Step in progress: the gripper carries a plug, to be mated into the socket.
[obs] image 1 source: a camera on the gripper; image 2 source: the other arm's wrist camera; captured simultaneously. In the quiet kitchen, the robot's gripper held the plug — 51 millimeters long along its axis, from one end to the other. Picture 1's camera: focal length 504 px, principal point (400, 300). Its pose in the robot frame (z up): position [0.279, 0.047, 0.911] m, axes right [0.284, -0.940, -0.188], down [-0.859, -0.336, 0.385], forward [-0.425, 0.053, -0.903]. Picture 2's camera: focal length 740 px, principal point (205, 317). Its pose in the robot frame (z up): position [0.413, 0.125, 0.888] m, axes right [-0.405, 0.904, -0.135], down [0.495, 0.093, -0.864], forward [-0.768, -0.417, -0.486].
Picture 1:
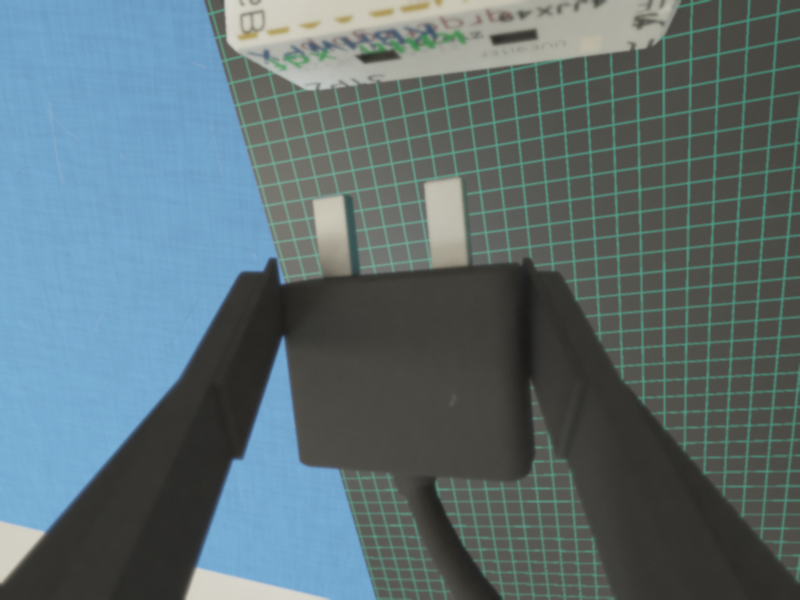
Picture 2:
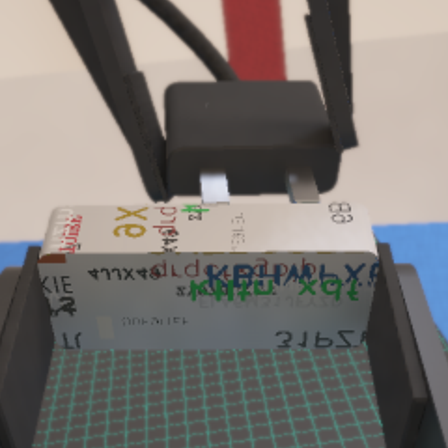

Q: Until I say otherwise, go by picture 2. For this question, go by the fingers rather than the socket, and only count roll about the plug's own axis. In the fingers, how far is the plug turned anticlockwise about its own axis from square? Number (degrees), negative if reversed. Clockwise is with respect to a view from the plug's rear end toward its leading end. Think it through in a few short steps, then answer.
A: Across its leading end, its midline runs from (203, 210) to (319, 207)
Square in the fingers, that would run from (206, 227) to (318, 190)
So it's rolled about 21° anticlockwise
Answer: 21
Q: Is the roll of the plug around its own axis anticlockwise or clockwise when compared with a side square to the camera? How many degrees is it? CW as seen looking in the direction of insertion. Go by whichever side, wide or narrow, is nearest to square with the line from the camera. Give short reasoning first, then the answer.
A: Across its leading end, its midline runs from (203, 210) to (319, 207)
Square to the camera, that would run from (204, 221) to (319, 196)
So it's rolled about 13° anticlockwise
Answer: Anticlockwise, 13°
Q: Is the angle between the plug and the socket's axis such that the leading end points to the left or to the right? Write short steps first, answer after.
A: Leading end at (261, 209)
50 mm back along its center line: (240, 105)
If it were straight, that would be at (254, 104)
The difference has a component of 14.0 px to the left
At about 3.47 px/mm, that's 14.0 / 3.47 = 4.0 mm
Its rear end leans asin(4.0 / 50) = 5° that way, so its leading end points to the right
Answer: Right
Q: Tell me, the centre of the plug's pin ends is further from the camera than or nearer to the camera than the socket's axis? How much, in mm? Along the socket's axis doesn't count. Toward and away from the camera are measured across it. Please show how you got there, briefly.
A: Picture 2: leading end at (261, 209), socket at (211, 249)
Picture 1: leading end at (386, 188), socket at (443, 47)
Let g be the gap along the axis, d the offset away from picture 2's camera, and s the offset to the right in picture 2
s ≈ 11.7 mm
In picture 2 it looks 9.9 mm out along the axis: 0.64 g - 0.77 d + 0.04 s = 9.9
In picture 1 it looks 22.1 mm out along the axis: 0.94 g + 0.32 d + 0.07 s = 22.1
Solving: g = 20.9 mm, d = 5.1 mm
Answer: Further, 5.1 mm
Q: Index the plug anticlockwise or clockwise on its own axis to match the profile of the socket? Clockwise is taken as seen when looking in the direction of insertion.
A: Clockwise
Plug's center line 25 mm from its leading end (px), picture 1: (400, 324)
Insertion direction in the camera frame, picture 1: [-0.02, -0.99, -0.13]
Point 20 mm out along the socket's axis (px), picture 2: (212, 195)
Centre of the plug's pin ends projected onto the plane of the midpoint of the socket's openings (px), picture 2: (265, 265)
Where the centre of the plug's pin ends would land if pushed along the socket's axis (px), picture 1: (383, 66)
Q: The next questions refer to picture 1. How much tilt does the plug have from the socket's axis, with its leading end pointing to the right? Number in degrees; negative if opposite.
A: -4
